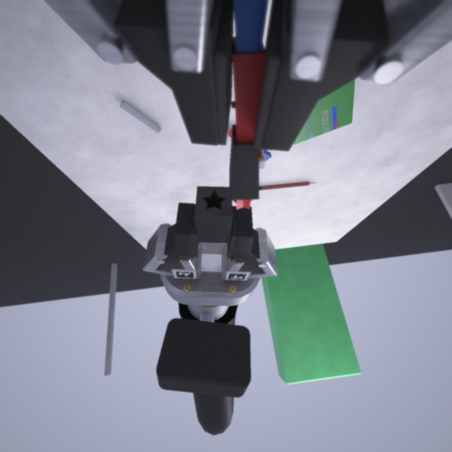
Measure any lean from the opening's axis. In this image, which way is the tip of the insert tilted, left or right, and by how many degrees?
Right, 3.9 degrees
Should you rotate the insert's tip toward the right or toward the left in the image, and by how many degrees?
Toward the left, 3.9°
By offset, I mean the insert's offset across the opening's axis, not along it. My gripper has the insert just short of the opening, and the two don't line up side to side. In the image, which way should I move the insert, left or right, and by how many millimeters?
Left, 14.0 mm
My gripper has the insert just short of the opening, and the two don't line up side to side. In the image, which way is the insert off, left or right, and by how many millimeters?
Right, 14.0 mm
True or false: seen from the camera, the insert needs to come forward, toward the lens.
False
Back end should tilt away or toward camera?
toward
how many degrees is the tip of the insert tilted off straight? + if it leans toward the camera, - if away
+4.8°
